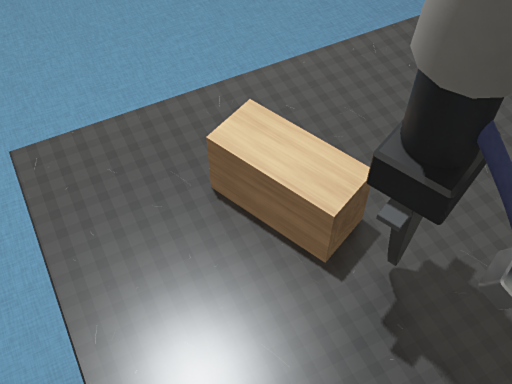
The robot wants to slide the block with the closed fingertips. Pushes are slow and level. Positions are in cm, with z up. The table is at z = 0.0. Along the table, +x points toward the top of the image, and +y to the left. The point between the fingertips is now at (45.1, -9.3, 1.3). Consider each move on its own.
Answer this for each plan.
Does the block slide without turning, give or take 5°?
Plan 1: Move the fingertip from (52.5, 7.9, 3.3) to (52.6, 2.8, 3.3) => No.
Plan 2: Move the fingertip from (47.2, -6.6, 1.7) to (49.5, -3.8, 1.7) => Yes.
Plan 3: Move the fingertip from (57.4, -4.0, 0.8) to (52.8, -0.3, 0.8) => Yes.
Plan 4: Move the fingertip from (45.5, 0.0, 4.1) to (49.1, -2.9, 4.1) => No.
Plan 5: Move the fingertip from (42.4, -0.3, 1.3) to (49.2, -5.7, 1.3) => No.
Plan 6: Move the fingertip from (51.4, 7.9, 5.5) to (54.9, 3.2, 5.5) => No.
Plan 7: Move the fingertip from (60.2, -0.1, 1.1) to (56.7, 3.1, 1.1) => No.
